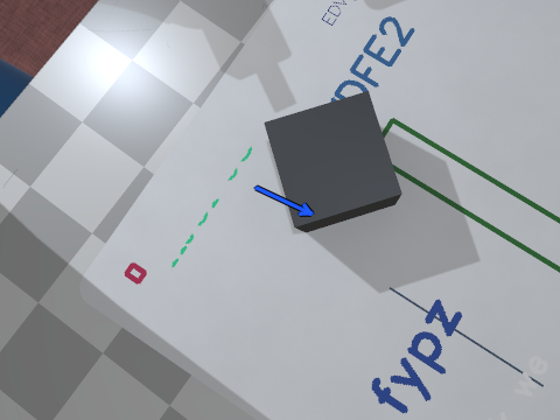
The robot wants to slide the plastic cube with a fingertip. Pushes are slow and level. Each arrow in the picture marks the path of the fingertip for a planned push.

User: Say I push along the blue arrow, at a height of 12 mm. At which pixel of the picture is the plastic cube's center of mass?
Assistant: [334, 167]

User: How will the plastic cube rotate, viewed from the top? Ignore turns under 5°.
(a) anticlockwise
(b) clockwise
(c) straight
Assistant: a
